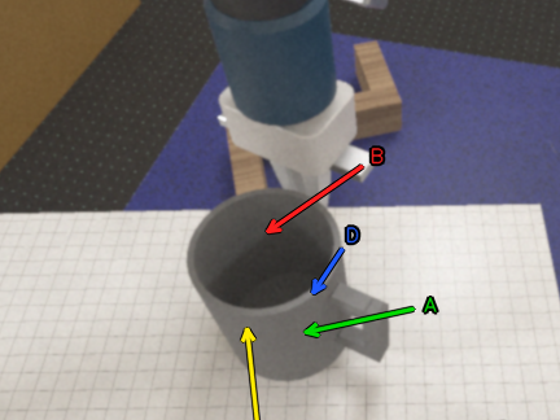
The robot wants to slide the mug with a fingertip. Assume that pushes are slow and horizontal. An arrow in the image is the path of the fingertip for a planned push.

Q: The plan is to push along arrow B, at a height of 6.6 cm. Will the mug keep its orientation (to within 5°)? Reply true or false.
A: false
